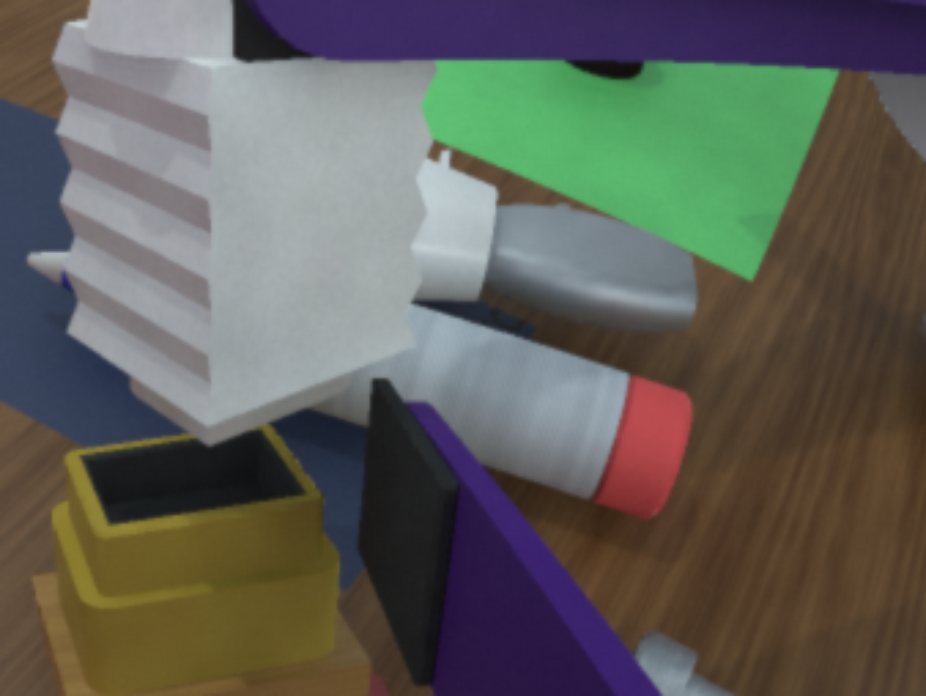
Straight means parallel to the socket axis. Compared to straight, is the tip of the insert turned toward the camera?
No

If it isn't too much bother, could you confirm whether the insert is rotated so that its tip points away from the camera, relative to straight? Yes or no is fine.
Yes

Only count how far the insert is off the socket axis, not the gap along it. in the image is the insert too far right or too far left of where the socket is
too far right

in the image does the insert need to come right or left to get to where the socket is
left

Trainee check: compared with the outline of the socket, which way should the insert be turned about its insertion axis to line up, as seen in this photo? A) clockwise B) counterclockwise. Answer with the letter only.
A

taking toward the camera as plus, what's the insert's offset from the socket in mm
-1.9 mm
